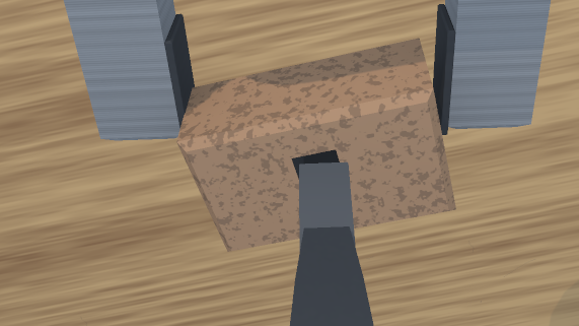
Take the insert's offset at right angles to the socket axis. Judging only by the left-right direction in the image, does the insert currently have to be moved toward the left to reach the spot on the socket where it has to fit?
Yes

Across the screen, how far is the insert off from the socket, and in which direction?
0.7 mm to the right

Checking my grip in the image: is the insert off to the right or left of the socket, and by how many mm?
Right, 0.7 mm

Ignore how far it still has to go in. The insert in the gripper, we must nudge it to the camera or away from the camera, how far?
Away from the camera, 11.6 mm.

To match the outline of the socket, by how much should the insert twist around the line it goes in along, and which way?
Anticlockwise, 12.5°.

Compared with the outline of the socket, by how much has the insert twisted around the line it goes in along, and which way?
Clockwise, 12.5°.

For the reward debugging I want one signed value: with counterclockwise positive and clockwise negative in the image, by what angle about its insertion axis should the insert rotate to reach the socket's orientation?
12.5°

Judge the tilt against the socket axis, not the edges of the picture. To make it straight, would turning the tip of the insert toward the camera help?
No
